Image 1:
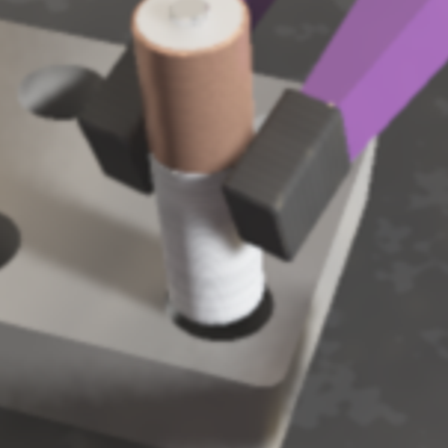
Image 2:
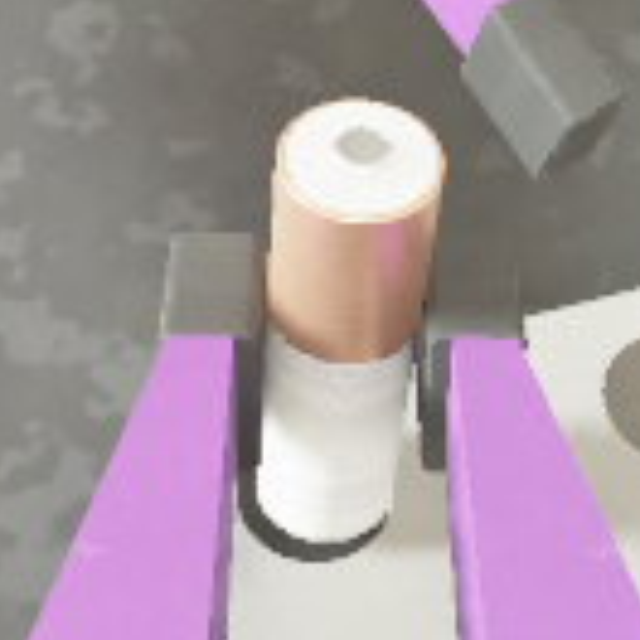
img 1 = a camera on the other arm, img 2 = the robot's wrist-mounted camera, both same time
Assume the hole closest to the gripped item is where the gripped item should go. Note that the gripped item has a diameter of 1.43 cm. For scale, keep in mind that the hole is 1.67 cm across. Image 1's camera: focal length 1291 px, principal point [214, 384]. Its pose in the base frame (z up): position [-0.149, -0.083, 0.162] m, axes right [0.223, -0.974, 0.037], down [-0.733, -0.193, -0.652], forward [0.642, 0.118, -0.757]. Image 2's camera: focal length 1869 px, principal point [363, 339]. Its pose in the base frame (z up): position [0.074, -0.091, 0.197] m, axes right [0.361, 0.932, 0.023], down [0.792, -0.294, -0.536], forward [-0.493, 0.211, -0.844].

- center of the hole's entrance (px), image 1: [219, 302]
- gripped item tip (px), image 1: [215, 289]
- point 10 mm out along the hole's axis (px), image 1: [222, 254]
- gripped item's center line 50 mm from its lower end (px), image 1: [189, 15]
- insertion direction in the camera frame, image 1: [-0.04, 0.65, 0.76]
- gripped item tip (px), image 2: [324, 485]
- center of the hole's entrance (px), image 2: [315, 491]
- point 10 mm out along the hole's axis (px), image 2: [315, 445]
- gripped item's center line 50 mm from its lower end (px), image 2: [361, 156]
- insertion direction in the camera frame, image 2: [-0.02, 0.54, 0.84]
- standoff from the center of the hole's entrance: 2 mm
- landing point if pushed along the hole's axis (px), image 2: [324, 494]
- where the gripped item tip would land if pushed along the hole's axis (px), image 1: [215, 298]
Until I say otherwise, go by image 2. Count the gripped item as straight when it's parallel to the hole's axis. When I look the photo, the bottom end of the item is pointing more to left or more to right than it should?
left
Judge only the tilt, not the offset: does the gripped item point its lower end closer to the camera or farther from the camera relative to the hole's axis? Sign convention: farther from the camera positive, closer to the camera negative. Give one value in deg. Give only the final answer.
-6
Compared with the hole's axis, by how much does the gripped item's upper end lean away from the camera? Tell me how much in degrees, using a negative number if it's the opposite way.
6
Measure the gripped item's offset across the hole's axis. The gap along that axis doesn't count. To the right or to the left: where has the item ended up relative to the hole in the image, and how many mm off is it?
To the right, 1 mm
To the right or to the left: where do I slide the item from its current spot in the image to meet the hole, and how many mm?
To the left, 1 mm
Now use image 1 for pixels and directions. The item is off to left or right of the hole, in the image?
Left
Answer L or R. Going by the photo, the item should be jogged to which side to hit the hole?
R
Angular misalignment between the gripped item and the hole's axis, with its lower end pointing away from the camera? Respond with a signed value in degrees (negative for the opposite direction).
3
